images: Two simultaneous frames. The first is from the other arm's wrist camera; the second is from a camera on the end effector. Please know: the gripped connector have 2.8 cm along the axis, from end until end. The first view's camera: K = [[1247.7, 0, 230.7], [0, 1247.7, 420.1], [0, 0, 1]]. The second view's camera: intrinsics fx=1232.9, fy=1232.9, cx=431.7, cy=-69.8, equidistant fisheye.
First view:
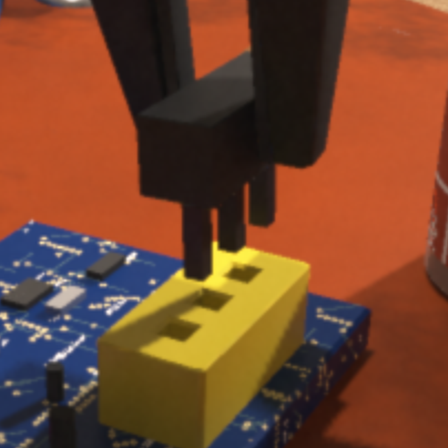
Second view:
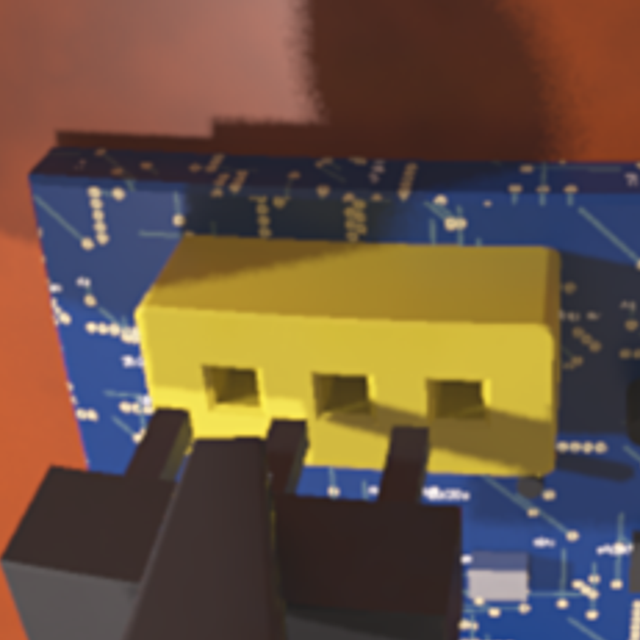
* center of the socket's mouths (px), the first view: [209, 299]
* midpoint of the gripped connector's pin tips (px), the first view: [231, 248]
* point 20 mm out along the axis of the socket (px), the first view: [212, 191]
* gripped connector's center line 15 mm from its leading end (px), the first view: [230, 164]
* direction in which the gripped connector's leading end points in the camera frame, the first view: [0.01, 0.84, 0.54]
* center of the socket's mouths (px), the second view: [344, 398]
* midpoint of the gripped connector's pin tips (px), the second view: [291, 431]
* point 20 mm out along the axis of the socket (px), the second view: [306, 524]
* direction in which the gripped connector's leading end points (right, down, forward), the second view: [0.11, -0.31, 0.94]
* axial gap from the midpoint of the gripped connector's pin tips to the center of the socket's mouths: 8.8 mm
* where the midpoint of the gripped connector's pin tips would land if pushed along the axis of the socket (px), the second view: [308, 380]
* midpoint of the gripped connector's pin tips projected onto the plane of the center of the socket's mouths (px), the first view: [229, 293]

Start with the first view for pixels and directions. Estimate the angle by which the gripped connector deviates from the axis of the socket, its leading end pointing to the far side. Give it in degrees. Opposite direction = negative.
-1

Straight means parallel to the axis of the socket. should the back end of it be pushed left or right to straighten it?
right

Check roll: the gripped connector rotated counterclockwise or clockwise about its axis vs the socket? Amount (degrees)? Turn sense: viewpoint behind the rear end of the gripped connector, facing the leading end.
1° clockwise

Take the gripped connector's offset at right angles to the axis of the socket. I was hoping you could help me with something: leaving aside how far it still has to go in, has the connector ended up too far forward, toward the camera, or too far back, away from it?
back

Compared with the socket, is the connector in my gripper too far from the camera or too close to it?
It's too far from the camera.

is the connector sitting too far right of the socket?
yes

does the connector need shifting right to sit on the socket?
no
